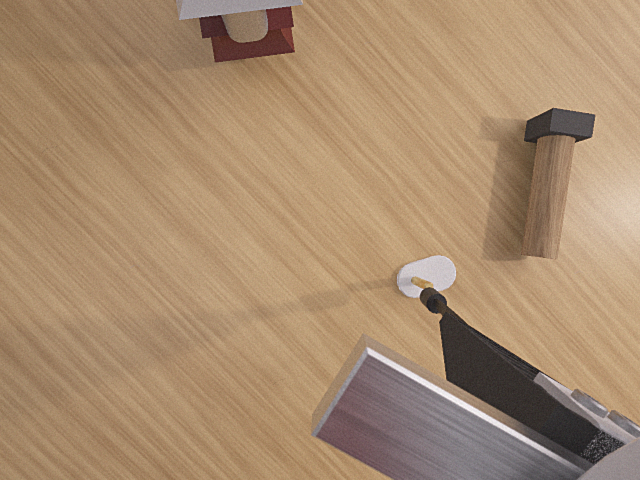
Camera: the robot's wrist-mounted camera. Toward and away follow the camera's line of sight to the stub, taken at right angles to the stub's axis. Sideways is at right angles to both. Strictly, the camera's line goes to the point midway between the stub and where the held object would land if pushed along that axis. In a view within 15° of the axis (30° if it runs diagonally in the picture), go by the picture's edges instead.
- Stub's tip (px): (429, 286)
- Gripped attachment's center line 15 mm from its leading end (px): (436, 303)
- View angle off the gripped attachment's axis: 21°
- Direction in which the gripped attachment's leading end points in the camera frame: [0.00, -0.11, 0.99]
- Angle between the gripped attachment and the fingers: 1°
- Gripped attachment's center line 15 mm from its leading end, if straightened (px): (438, 301)
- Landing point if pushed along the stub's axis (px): (427, 295)
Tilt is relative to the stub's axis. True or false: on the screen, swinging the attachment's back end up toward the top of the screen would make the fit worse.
False
